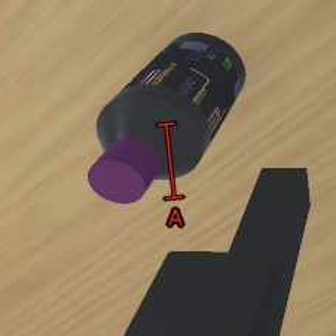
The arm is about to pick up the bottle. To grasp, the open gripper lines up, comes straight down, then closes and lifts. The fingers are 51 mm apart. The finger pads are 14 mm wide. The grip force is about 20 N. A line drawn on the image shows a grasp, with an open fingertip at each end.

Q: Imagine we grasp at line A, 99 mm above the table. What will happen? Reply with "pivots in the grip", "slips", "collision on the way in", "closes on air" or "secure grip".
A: slips
